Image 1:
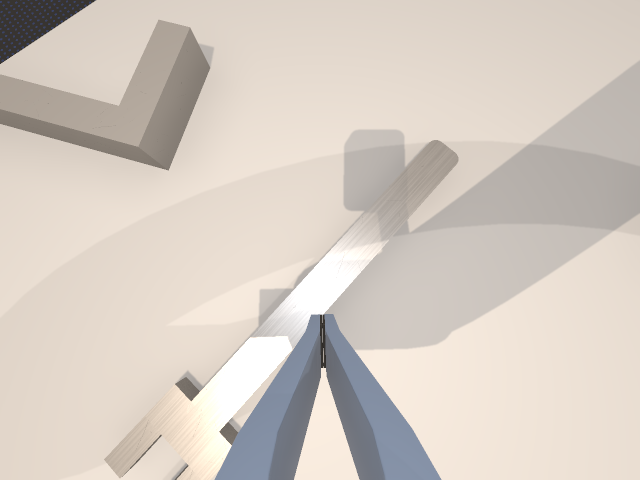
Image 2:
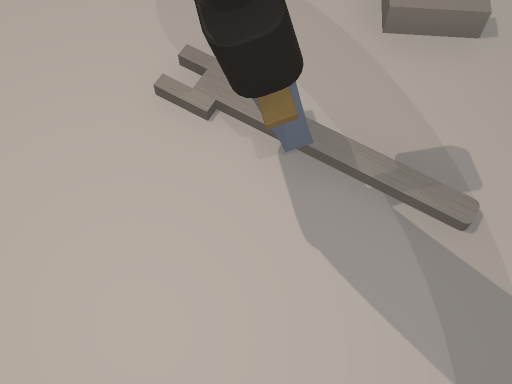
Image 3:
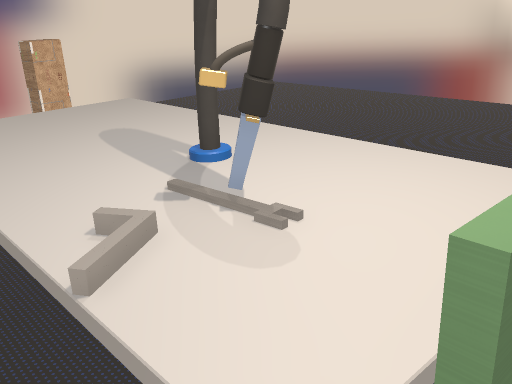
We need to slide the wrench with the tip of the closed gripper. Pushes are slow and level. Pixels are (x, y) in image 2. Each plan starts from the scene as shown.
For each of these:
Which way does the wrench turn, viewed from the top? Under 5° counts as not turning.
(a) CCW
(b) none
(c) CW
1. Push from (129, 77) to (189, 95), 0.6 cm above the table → b
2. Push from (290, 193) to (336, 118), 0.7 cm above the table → a
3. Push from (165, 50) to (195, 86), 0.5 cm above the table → b
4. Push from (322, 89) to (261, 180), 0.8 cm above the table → a
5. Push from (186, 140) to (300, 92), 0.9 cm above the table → c
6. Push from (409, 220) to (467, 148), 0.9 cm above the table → a
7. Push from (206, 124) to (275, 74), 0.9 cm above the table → c
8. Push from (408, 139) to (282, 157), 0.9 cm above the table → c
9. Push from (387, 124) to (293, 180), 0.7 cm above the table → c
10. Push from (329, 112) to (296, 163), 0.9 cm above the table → c
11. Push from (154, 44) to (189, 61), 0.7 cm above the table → b
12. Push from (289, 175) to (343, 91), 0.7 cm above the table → a
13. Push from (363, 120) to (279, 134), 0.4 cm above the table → b
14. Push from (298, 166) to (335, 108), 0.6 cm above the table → a
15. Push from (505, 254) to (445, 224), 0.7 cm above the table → b
